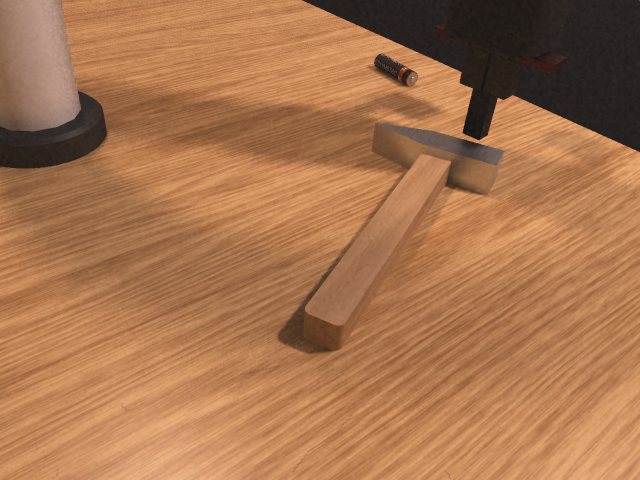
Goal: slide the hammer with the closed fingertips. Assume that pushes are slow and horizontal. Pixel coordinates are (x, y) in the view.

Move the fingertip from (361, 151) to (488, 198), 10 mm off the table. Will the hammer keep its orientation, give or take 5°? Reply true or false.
false
